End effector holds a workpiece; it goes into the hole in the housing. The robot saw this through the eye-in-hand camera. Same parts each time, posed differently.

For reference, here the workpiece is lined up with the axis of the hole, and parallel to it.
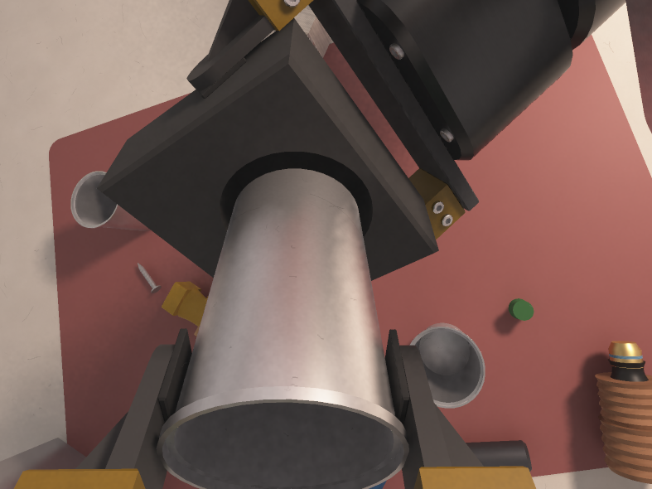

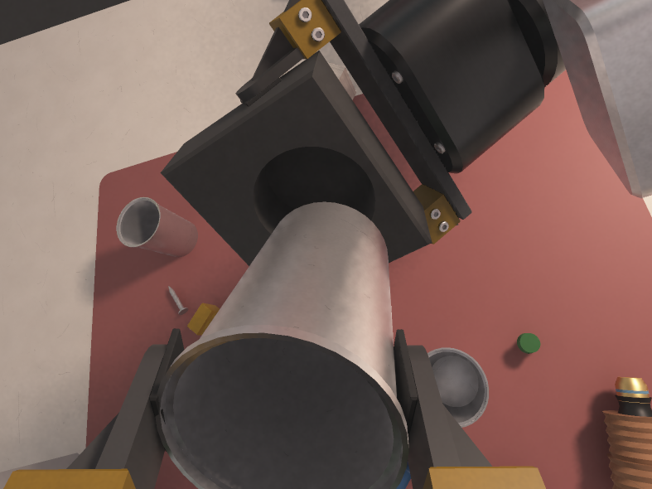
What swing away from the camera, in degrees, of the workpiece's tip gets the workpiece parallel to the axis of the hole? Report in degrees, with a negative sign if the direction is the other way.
-9
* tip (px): [327, 257]
